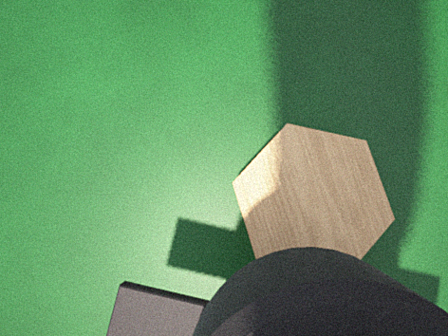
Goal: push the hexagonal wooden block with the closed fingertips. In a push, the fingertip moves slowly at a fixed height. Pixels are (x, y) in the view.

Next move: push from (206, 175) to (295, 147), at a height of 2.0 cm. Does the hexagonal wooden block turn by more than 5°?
Yes
